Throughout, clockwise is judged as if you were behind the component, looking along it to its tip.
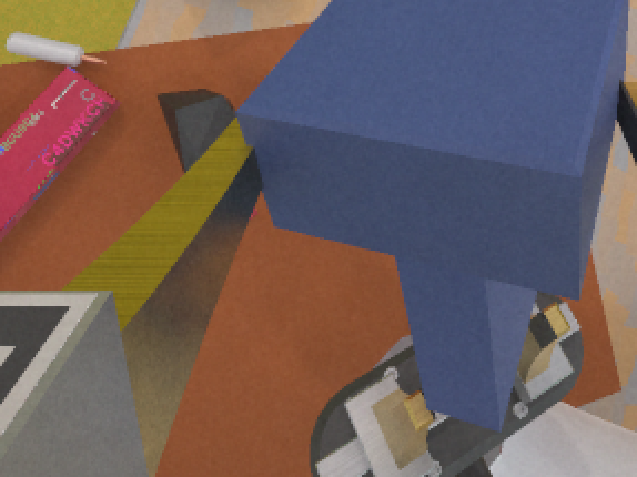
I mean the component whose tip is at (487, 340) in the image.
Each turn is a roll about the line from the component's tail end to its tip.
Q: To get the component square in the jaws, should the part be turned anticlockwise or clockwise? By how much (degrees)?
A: anticlockwise, 18°
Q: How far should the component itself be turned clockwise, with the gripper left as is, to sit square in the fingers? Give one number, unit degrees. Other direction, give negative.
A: -18
